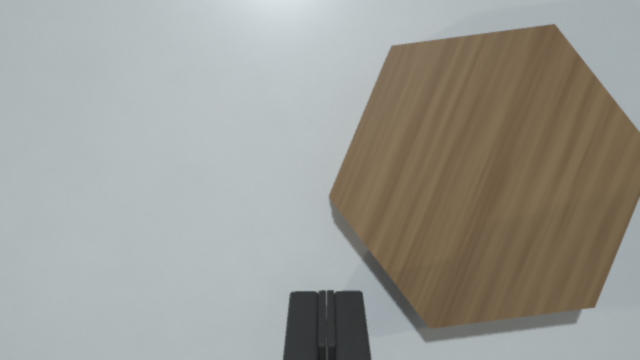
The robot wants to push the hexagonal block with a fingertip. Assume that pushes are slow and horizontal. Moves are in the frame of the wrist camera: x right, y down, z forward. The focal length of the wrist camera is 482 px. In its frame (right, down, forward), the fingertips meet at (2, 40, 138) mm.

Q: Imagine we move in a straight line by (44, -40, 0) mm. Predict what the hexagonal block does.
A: It slides along with almost no turn.

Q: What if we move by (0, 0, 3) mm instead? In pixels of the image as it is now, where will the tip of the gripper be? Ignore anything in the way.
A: (326, 316)
